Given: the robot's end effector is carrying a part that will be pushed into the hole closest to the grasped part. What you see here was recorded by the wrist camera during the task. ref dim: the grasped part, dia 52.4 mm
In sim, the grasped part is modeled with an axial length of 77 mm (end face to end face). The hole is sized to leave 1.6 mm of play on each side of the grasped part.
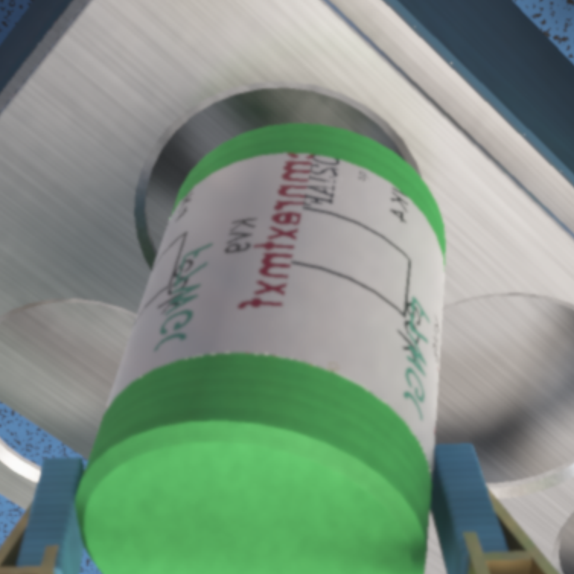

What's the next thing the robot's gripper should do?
Tilt the part's back end 5° right and 7° towards the camera, pivoting on its leading end. Move the part 5.8 mm left and 4.3 mm away from the camera. Then push it straight in.

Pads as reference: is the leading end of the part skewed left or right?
Right

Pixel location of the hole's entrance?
(279, 222)

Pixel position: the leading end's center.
(307, 238)

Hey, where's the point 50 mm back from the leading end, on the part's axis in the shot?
(270, 424)

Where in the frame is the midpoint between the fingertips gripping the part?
(256, 479)

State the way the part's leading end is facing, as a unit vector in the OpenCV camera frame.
[0.18, -0.72, 0.67]

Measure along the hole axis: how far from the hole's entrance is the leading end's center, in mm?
13.2 mm

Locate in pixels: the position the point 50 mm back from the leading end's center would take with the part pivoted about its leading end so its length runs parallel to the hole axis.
(299, 401)

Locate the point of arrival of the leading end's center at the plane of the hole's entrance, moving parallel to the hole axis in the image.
(308, 204)
